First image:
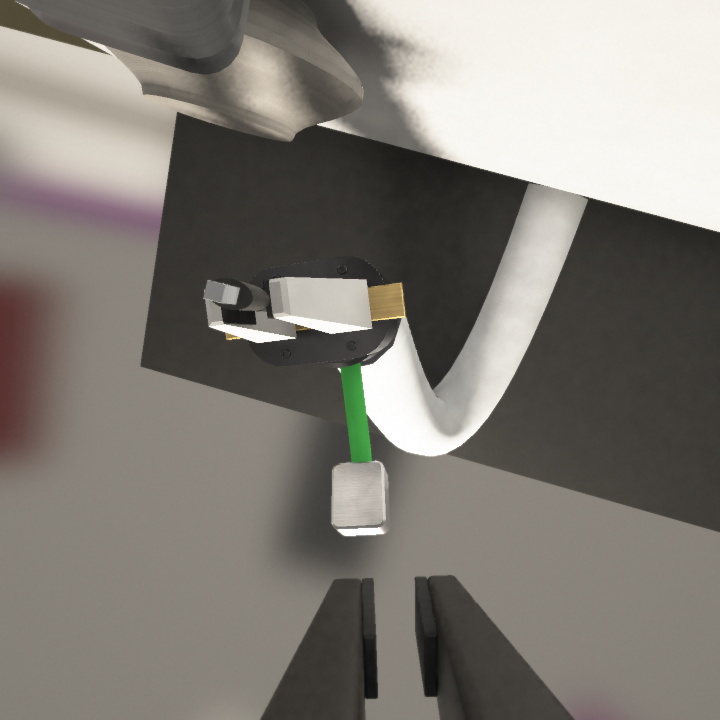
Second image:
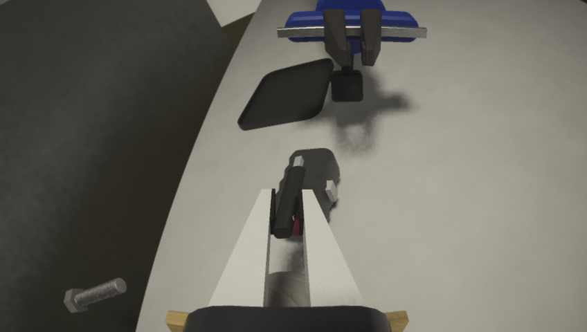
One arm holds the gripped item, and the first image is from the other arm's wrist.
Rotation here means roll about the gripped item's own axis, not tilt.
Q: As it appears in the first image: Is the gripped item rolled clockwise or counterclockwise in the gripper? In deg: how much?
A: Clockwise, 22.2 deg
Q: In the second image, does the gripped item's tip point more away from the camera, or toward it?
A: Away
